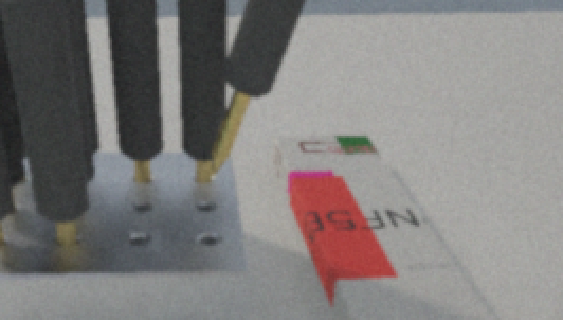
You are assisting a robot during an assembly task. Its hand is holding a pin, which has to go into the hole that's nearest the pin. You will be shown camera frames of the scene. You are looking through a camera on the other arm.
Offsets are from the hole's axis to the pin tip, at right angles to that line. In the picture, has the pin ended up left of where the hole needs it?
No
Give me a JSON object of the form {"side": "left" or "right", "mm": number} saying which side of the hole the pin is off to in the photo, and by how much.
{"side": "right", "mm": 1.5}
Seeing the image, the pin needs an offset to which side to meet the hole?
The left
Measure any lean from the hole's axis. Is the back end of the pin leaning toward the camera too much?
No
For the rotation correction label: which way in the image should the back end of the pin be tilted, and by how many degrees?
Left, 19°
